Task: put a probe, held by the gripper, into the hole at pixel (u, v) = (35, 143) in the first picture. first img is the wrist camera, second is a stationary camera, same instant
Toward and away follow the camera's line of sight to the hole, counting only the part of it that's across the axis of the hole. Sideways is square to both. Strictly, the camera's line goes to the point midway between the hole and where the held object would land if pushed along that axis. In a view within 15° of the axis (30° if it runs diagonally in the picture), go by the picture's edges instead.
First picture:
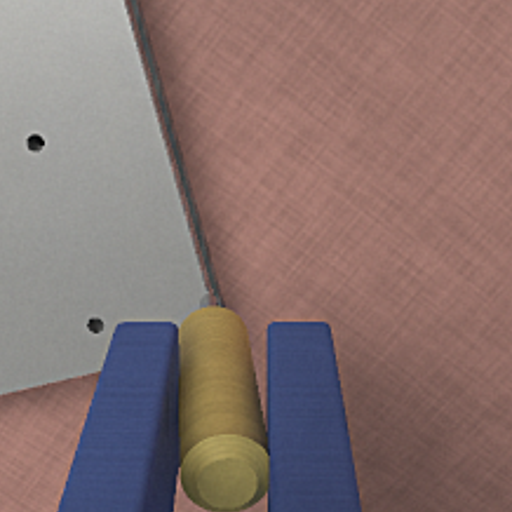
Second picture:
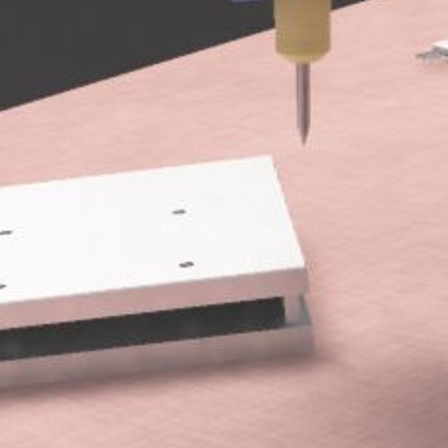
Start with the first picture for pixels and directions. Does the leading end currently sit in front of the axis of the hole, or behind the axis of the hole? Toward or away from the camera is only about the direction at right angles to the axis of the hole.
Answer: Behind
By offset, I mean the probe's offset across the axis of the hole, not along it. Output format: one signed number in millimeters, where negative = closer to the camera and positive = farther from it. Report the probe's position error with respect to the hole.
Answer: 5.8
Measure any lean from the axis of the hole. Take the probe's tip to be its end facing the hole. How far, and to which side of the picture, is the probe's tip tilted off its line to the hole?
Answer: 4.2° to the left
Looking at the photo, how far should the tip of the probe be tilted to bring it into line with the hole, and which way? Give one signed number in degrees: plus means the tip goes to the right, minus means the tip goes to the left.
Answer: 4.2°
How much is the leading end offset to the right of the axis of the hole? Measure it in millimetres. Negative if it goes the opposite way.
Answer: 39.3
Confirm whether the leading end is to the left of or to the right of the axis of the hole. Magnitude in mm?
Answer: Right, 39.3 mm
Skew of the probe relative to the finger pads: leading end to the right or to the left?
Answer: Left
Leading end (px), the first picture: [208, 292]
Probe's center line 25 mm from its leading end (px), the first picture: [214, 354]
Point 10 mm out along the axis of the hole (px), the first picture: [23, 155]
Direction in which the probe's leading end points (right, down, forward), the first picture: [-0.08, -0.48, 0.88]
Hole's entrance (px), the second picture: [179, 212]
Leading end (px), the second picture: [303, 145]
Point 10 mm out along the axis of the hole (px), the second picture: [174, 167]
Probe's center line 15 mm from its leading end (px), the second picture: [303, 72]
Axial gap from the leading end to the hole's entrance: 19.3 mm
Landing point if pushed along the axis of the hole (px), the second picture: [311, 237]
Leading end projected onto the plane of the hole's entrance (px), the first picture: [212, 255]
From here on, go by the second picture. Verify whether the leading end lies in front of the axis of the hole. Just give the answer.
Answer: Yes
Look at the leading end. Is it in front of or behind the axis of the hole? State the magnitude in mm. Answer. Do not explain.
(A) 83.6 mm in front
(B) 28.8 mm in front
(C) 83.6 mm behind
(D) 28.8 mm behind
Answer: B
